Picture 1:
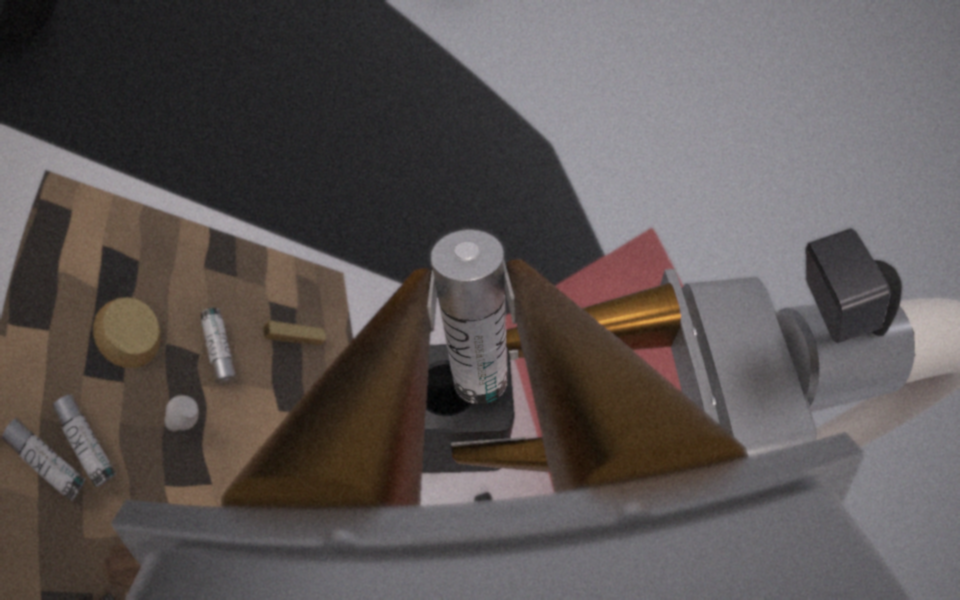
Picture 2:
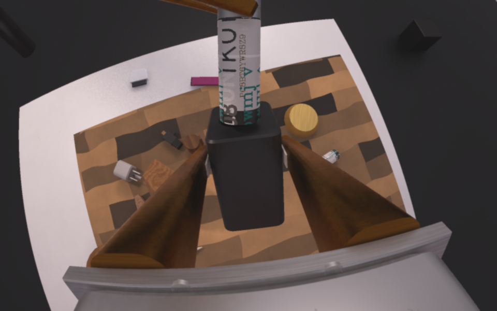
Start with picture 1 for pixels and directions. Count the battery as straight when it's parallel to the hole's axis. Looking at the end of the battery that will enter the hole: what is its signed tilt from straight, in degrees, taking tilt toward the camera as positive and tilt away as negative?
6.2°
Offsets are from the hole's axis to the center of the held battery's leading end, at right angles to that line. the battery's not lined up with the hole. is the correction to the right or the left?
to the left
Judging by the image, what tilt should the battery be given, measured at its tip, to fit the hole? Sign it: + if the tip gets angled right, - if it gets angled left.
-3.8°
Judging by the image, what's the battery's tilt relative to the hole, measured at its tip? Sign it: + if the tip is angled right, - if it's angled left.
3.8°
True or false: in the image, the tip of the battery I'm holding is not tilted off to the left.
True
